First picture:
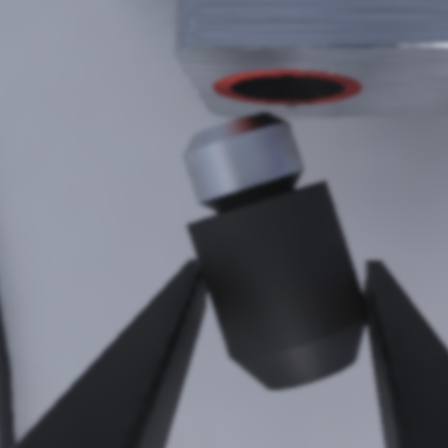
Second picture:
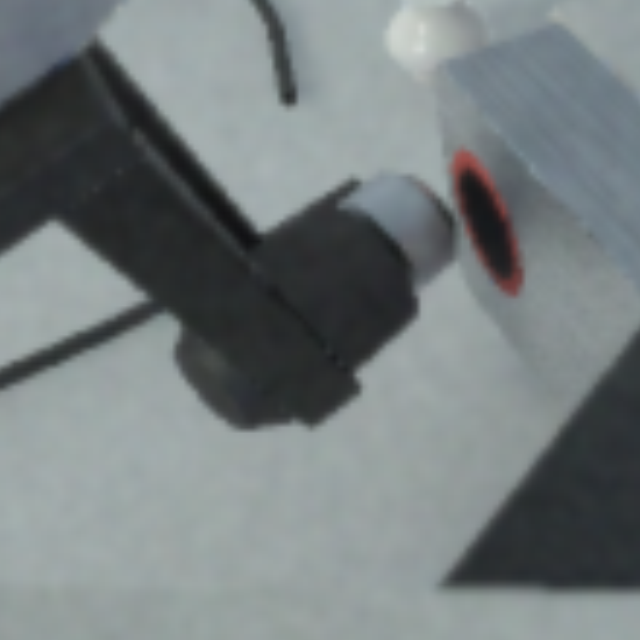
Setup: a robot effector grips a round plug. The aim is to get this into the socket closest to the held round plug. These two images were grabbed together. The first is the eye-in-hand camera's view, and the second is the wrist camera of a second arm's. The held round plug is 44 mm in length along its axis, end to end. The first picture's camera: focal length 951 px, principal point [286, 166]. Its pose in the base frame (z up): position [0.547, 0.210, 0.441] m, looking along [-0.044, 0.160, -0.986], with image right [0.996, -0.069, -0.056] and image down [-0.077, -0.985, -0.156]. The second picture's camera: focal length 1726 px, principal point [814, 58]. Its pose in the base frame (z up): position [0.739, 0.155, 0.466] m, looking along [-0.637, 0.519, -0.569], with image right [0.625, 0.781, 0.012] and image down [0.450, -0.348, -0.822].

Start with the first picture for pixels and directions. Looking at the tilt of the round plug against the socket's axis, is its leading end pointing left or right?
left

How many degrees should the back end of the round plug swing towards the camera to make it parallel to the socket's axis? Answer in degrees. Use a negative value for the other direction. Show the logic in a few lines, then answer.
If it were straight, the round plug would be seen about 78° from end-on
It's seen about 86° from end-on
Its back end leans 86 - 78 = 8° away from the camera, so its leading end points towards the camera
Answer: 8

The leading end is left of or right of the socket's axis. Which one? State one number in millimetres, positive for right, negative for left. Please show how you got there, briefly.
Leading end at [230, 123], socket at [287, 88]
Gap along the axis ≈ 5.9 mm
Pushed straight in, it lands at [231, 89]
Its miss has a component of 56.2 px left
Scale that way ≈ 5.93 px/mm
Offset = 56.2 / 5.93 = 9.5 mm
Answer: -9.5
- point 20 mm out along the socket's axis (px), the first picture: [287, 205]
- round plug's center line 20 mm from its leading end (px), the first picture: [267, 235]
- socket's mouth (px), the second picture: [486, 223]
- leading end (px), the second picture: [428, 207]
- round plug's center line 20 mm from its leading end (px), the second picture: [334, 285]
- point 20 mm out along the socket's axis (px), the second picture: [369, 269]
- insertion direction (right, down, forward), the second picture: [0.82, -0.31, 0.47]
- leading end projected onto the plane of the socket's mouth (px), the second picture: [461, 194]
